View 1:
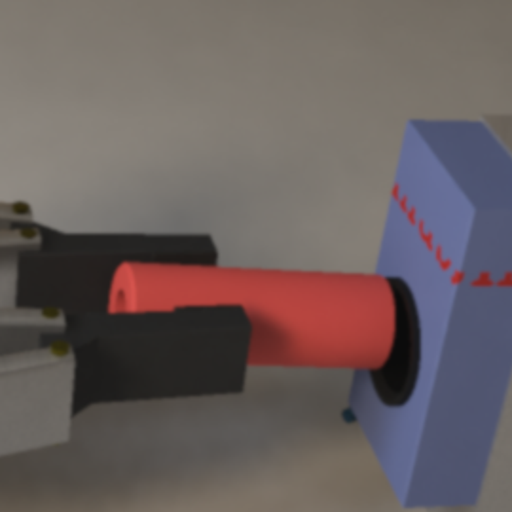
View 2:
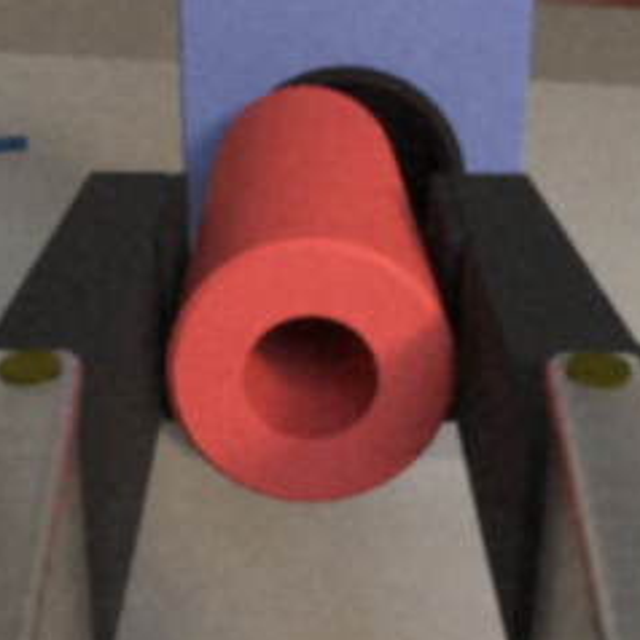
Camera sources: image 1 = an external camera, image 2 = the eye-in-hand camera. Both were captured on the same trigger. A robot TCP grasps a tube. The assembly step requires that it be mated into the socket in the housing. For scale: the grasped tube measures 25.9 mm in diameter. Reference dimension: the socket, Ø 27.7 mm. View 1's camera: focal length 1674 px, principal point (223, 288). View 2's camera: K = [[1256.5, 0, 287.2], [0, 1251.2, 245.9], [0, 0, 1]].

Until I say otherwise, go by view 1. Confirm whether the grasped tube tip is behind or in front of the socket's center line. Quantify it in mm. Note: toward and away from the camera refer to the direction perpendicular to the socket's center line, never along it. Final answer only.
3.6 mm behind
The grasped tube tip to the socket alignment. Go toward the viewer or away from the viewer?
toward
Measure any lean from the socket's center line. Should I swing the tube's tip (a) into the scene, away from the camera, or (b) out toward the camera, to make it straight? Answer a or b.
b
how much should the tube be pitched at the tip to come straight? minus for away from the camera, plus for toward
+2°
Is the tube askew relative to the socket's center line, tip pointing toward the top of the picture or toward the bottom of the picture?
down
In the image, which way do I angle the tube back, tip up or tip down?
Tip up
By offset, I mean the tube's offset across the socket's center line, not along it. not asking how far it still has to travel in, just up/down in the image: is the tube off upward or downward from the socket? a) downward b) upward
b
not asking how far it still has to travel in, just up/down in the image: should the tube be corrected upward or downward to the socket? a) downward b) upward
a
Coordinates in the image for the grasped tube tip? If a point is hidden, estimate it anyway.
(375, 321)
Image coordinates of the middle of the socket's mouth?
(388, 341)
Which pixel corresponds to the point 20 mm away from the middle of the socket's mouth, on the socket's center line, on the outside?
(319, 342)
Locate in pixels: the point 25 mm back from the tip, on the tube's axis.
(289, 318)
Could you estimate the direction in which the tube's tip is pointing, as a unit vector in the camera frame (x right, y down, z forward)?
[0.95, 0.04, 0.30]
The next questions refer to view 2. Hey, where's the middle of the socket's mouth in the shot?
(345, 187)
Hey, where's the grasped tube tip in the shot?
(303, 175)
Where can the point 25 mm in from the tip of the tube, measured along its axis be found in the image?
(305, 225)
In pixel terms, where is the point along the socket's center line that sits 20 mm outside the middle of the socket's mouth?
(350, 235)
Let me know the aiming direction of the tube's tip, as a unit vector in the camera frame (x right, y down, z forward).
[0.00, -0.31, 0.95]
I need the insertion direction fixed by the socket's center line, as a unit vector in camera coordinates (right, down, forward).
[0.01, -0.36, 0.93]
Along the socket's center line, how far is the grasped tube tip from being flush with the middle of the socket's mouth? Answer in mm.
2.4 mm
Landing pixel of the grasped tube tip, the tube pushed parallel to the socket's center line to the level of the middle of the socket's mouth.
(303, 170)
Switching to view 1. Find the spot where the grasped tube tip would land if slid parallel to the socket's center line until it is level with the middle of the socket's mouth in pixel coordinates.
(383, 321)
